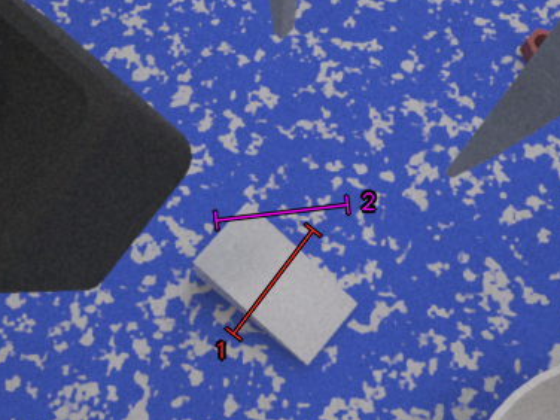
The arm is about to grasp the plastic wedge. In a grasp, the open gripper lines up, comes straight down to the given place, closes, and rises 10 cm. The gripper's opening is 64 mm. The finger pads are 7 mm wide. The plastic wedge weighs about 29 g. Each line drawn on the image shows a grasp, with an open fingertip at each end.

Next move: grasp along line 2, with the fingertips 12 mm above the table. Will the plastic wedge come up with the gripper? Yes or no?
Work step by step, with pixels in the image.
Open fingertips: [216, 220] and [347, 204]
Way in: clear.
The fingers overlap it by 8 mm from their tips.
They meet a corner or a slope.
That's too steep for friction to hold.
Answer: No
